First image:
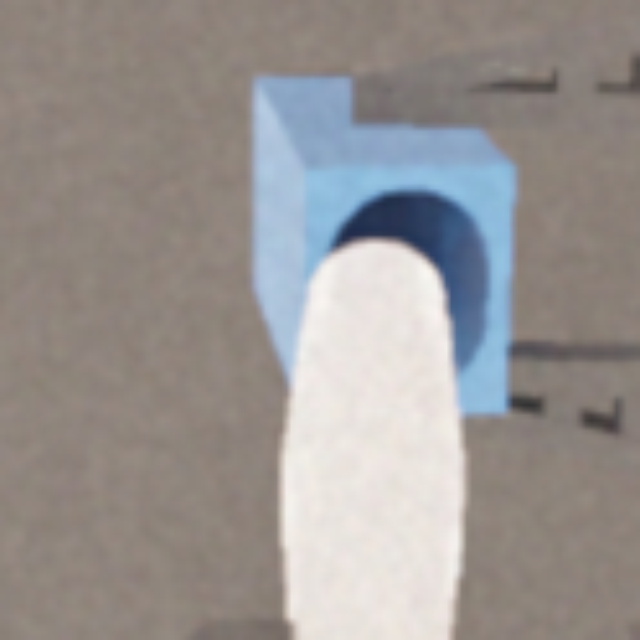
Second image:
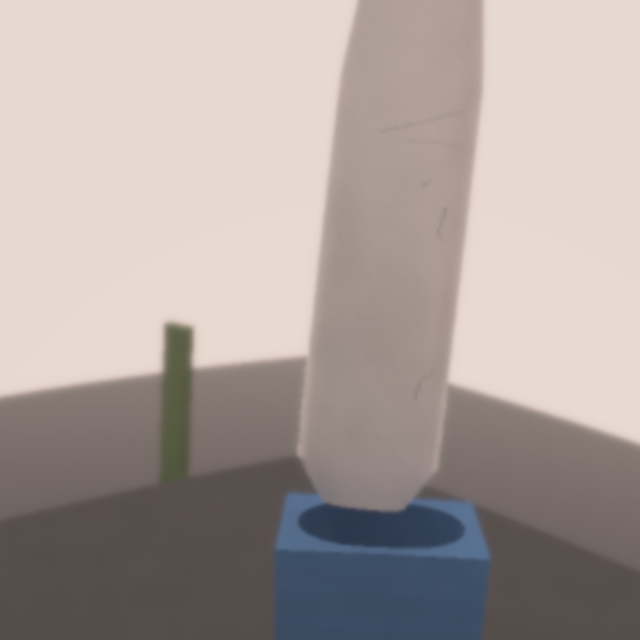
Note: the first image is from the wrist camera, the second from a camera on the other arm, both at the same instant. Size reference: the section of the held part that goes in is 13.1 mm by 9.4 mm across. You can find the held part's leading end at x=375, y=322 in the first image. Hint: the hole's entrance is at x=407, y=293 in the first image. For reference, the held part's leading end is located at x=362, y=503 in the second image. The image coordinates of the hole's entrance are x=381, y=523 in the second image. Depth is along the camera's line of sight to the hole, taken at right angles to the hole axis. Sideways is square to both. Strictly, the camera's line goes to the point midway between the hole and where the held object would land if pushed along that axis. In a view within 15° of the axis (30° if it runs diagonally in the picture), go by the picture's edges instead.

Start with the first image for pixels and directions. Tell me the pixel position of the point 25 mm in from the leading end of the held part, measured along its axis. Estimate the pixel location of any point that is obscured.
x=373, y=419
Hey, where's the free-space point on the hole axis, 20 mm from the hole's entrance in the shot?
x=460, y=381
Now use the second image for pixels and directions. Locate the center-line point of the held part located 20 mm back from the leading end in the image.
x=387, y=290
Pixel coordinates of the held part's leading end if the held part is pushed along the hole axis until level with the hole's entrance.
x=362, y=513
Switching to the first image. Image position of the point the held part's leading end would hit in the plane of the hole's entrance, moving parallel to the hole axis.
x=373, y=318
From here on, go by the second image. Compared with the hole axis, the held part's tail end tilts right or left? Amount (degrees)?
3 deg right
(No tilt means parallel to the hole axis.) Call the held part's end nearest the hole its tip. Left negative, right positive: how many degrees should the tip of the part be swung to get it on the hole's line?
3°
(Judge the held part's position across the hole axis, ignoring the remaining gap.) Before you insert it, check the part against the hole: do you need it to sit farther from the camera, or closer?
Closer
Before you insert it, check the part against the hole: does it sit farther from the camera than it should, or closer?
Farther
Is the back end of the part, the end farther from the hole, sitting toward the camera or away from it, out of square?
Away from it
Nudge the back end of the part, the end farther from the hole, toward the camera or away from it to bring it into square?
Toward the camera
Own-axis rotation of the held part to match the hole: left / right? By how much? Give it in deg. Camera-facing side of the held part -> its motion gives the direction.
0 deg
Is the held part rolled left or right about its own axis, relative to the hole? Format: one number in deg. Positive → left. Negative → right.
0
